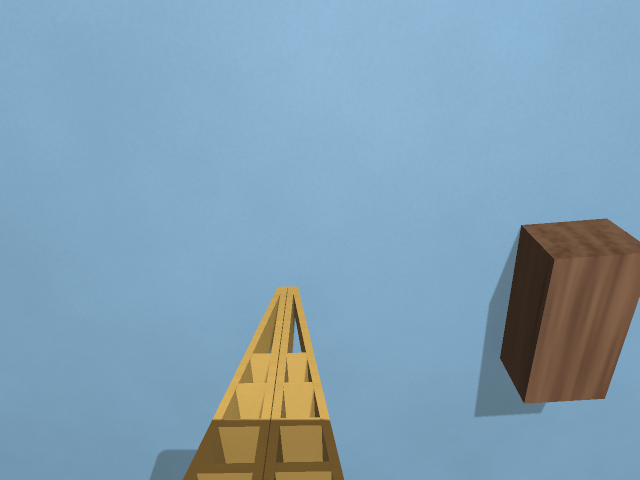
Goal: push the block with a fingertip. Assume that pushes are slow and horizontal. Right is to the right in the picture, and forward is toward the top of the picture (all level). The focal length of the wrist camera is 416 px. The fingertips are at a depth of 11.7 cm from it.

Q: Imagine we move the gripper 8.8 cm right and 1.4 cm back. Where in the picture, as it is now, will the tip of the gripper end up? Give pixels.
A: (586, 335)

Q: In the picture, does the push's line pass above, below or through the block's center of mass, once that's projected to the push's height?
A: Below it

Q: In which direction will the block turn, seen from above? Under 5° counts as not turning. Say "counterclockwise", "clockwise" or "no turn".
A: counterclockwise

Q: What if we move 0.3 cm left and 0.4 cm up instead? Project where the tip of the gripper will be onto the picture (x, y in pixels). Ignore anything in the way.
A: (277, 305)

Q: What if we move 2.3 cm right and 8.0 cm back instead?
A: (358, 472)
